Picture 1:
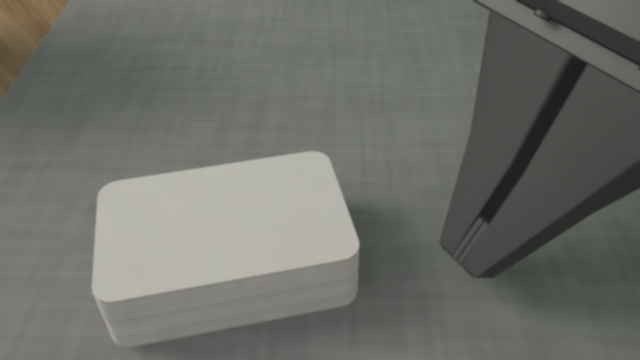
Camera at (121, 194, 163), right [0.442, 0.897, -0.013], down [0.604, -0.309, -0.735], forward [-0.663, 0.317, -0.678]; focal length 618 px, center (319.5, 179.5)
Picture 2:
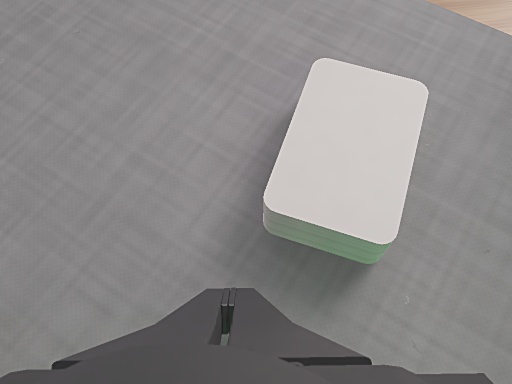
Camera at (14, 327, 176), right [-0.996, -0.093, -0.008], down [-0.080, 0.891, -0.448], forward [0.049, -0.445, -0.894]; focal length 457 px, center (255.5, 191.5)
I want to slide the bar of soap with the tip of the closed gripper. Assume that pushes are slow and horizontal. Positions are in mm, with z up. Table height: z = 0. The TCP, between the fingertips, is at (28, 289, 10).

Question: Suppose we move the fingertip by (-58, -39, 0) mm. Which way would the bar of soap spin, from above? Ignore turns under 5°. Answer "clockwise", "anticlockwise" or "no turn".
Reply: anticlockwise

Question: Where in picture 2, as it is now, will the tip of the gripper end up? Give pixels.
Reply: (388, 215)

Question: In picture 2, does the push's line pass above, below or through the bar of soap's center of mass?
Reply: Below it

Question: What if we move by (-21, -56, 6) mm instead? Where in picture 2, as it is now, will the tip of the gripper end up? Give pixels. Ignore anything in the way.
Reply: (297, 163)
